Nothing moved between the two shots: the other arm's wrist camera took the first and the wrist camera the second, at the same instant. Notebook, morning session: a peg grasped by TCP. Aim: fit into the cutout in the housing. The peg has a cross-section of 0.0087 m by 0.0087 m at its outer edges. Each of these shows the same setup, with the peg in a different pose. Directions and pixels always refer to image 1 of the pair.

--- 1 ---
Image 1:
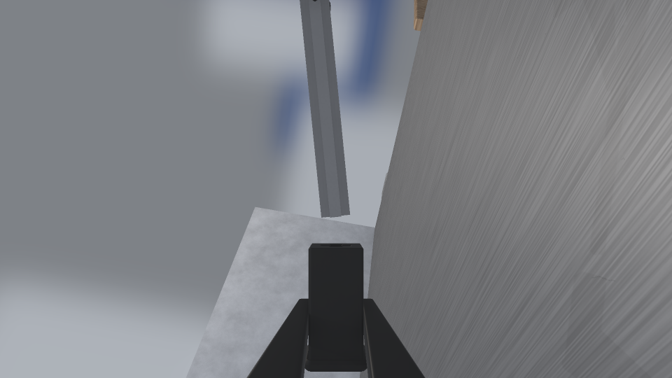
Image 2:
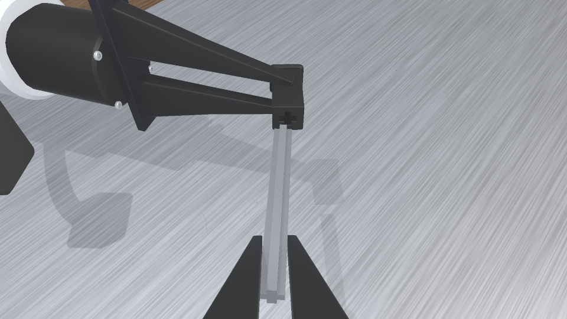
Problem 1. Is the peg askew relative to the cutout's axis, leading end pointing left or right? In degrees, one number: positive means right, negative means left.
+5.6

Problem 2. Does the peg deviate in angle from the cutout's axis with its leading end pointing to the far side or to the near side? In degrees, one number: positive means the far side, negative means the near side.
+3.8

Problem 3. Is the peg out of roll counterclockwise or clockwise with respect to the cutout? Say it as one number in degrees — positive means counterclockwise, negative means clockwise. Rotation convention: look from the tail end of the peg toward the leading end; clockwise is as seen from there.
-0.2
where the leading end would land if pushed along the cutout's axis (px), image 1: [335, 246]
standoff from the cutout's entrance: 9.3 mm

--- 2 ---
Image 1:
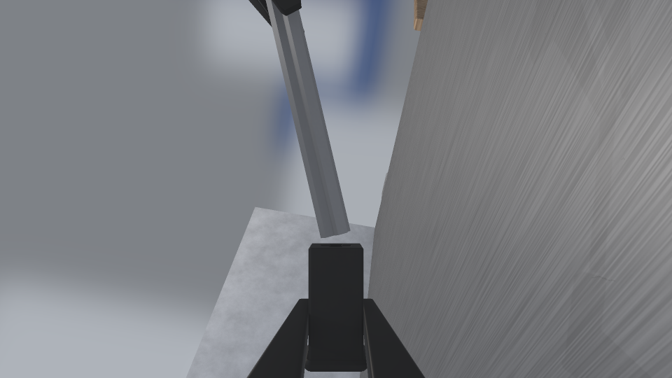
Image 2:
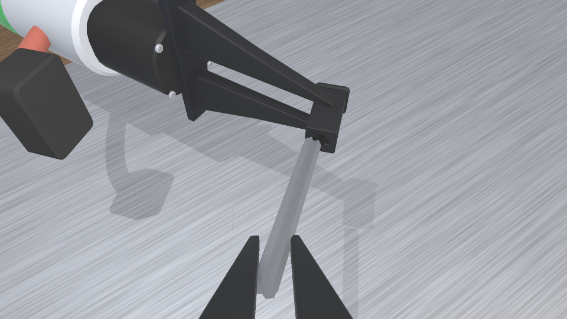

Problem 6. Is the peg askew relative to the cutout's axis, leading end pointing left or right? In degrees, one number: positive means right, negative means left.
+13.1

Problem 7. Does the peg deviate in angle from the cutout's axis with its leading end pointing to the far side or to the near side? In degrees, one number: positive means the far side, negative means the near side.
+0.6

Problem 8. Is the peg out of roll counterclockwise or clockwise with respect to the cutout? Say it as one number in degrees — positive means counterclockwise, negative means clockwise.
+30.5
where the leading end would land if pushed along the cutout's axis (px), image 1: [335, 246]
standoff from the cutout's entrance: 3.6 mm

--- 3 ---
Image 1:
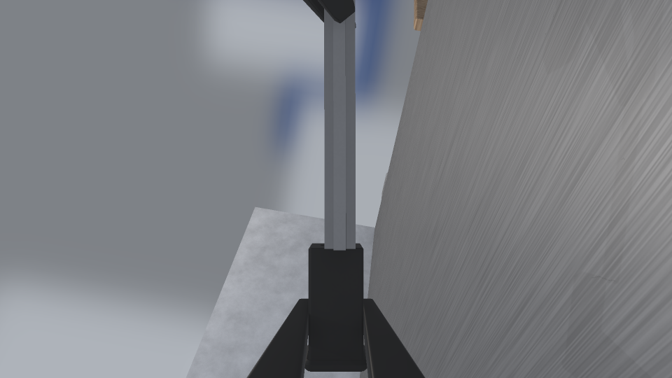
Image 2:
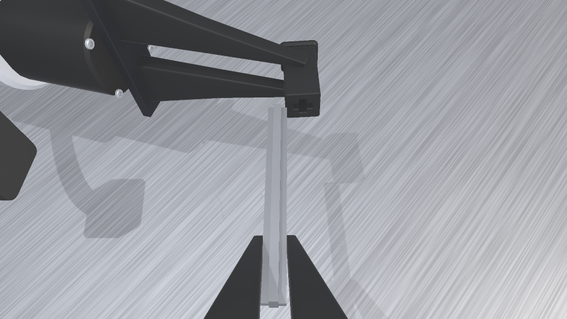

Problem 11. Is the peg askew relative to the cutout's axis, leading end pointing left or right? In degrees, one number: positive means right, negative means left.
+0.1

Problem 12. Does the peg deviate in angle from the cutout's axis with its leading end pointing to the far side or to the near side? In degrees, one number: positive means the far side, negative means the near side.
+2.1

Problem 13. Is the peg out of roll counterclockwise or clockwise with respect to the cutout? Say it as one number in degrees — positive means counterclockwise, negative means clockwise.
-2.4
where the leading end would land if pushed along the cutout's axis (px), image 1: [340, 249]
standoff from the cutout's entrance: 0.3 mm
